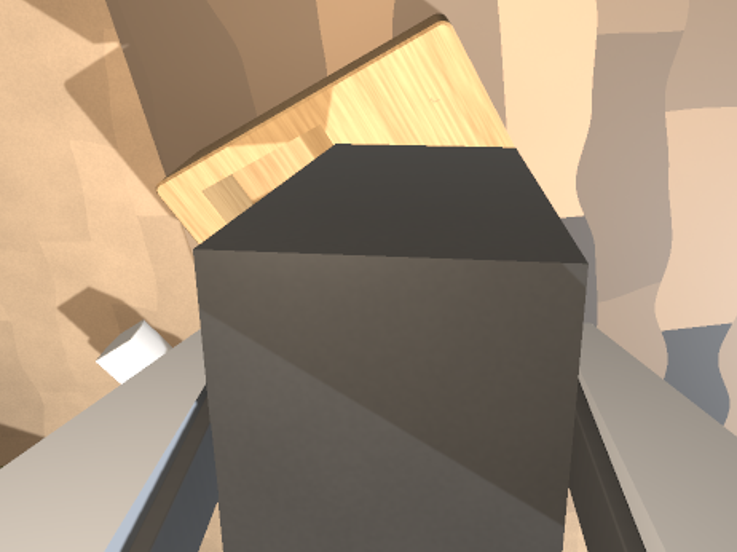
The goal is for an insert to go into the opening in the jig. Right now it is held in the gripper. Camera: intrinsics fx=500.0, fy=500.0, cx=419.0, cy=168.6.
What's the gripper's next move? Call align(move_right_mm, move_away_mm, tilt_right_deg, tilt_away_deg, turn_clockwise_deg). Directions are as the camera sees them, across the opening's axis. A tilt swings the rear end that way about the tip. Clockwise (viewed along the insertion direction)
align(-28.0, 18.8, 6, 7, -29)

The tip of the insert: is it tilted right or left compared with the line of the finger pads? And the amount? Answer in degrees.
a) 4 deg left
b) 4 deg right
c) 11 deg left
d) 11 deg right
b

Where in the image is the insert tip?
x=423, y=230

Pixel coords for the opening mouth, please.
x=300, y=215

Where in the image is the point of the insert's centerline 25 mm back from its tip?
x=413, y=287

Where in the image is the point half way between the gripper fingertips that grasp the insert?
x=400, y=346

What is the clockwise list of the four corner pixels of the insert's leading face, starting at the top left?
x=335, y=143, x=515, y=147, x=507, y=313, x=340, y=306

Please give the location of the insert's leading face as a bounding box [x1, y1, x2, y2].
[335, 143, 515, 313]

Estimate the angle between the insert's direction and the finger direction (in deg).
9

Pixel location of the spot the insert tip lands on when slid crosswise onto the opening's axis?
x=270, y=275

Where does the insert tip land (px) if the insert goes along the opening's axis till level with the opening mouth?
x=422, y=178

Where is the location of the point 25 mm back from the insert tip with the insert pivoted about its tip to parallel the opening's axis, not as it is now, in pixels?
x=424, y=307

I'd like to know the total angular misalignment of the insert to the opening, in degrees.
9
